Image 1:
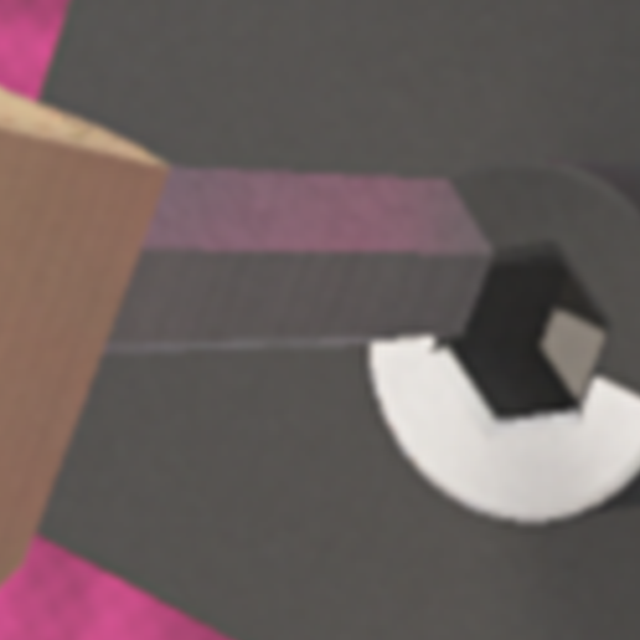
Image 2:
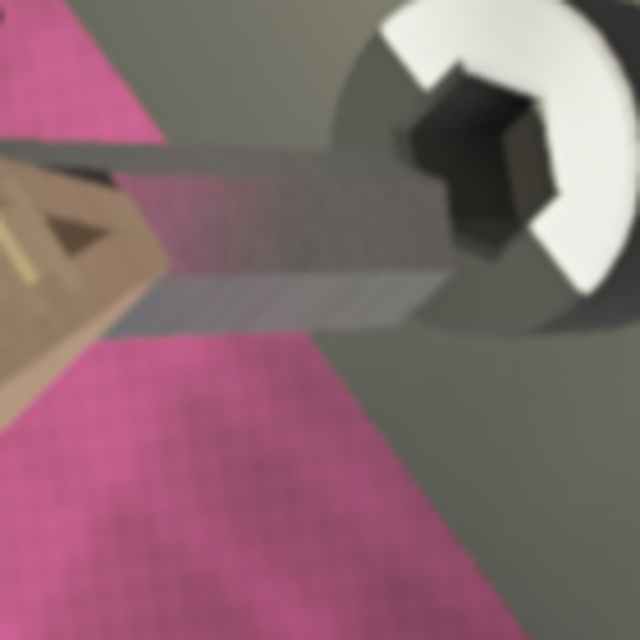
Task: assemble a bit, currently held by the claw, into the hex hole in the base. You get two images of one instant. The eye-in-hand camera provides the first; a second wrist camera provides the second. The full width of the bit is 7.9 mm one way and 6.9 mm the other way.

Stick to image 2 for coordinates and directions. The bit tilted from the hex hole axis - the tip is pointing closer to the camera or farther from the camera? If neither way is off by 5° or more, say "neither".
neither

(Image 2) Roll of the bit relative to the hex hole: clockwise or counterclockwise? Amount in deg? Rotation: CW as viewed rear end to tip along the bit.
clockwise, 2°

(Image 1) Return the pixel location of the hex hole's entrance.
[520, 338]

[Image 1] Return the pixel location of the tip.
[421, 262]

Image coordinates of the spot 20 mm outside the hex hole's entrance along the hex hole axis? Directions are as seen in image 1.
[274, 346]

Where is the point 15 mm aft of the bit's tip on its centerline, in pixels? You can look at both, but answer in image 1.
[226, 260]

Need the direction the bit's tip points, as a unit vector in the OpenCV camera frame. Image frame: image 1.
[0.45, 0.00, 0.89]

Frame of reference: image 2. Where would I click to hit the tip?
[390, 238]

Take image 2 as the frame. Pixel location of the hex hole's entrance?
[476, 159]

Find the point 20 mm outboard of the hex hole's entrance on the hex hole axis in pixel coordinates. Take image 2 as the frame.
[230, 150]

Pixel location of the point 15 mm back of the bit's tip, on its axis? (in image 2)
[196, 239]

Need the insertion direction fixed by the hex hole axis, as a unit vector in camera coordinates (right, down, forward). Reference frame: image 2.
[0.45, 0.00, 0.89]

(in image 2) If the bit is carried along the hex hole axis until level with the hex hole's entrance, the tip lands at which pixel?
[466, 238]

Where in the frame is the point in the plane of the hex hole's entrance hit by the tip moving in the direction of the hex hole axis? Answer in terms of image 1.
[498, 262]

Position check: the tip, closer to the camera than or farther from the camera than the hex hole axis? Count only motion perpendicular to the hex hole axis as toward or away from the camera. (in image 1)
farther
